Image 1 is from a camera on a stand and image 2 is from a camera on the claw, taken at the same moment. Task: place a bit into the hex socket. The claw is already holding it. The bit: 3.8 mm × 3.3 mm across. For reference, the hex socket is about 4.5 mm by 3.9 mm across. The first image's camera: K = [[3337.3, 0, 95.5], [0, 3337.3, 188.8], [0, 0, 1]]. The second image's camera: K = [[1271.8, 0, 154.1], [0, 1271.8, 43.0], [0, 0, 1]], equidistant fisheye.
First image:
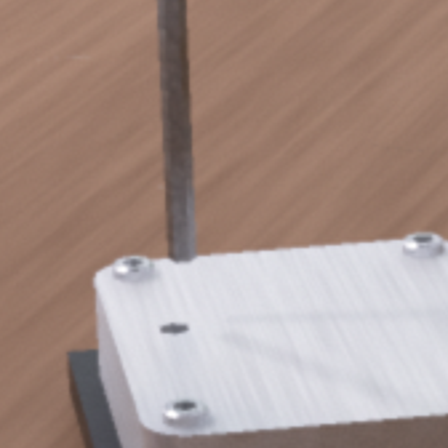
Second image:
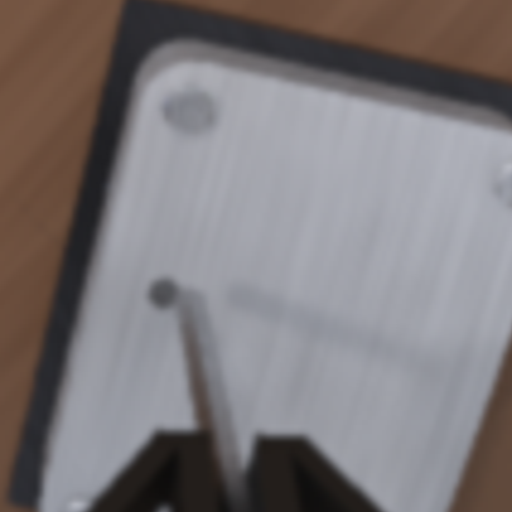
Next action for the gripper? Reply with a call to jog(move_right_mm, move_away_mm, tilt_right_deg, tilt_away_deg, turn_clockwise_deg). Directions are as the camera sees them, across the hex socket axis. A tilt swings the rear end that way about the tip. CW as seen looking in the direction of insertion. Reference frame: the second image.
jog(-2.8, 1.9, 0, 0, 21)
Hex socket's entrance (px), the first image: [174, 328]
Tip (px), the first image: [182, 259]
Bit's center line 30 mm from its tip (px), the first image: [173, 42]
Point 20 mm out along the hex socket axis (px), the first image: [168, 186]
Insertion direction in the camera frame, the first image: [0.05, 0.95, 0.31]
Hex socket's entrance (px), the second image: [164, 293]
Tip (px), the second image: [190, 302]
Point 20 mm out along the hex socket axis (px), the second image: [174, 362]
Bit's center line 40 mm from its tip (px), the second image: [223, 477]
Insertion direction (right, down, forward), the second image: [-0.04, -0.17, 0.98]
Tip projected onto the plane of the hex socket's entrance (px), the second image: [185, 275]
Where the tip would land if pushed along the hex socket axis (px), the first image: [185, 320]
